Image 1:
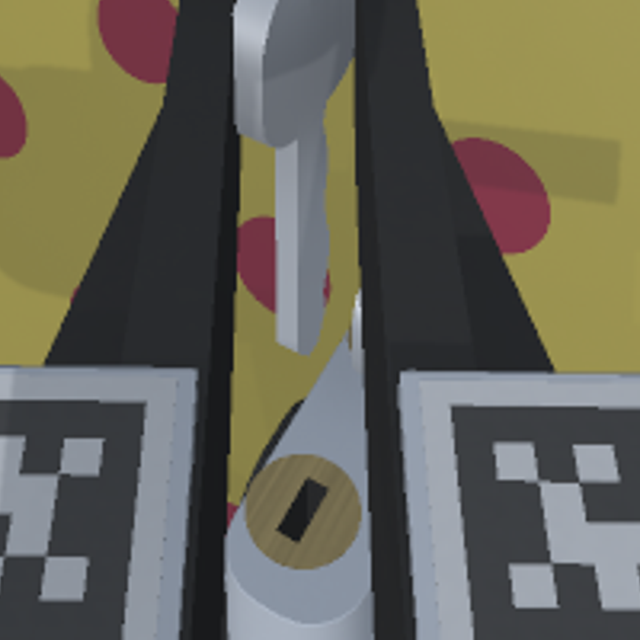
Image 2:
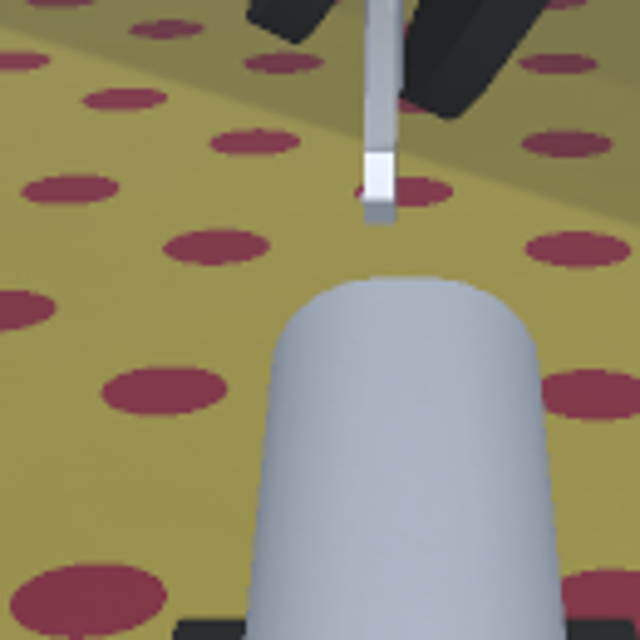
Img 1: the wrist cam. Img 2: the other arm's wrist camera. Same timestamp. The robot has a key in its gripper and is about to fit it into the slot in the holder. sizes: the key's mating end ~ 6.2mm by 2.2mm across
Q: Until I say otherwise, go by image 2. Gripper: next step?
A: It's lined up and straight, so slide it straight in.
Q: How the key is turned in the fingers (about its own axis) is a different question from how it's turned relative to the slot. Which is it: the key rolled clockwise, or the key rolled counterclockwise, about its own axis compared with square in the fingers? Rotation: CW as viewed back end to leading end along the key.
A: clockwise
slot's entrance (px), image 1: (302, 509)
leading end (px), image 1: (303, 343)
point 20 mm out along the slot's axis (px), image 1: (303, 383)
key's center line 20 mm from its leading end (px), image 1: (303, 194)
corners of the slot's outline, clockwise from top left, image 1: (307, 476), (329, 489), (298, 544), (275, 530)
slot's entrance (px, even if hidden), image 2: (374, 429)
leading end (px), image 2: (379, 212)
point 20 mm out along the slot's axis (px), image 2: (378, 255)
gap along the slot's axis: 25.8 mm
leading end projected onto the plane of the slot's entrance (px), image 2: (374, 429)
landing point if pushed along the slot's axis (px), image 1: (302, 509)
